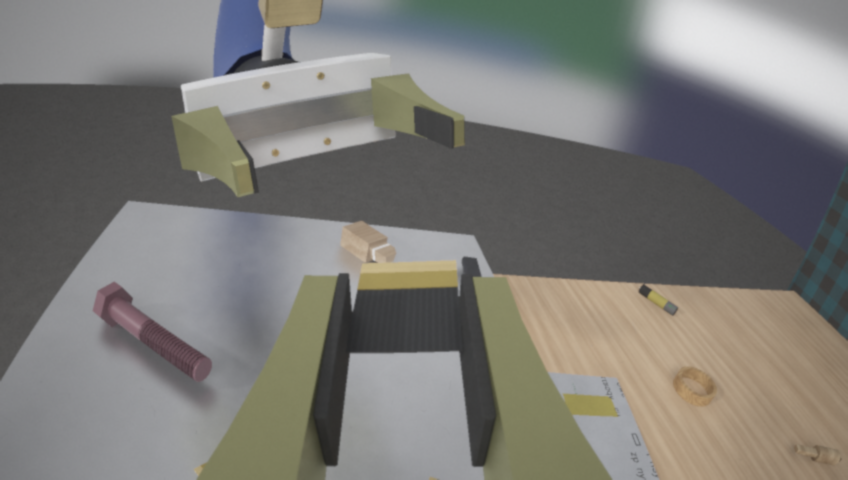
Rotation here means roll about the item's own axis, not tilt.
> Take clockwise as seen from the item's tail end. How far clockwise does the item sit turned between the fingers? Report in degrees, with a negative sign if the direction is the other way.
-5
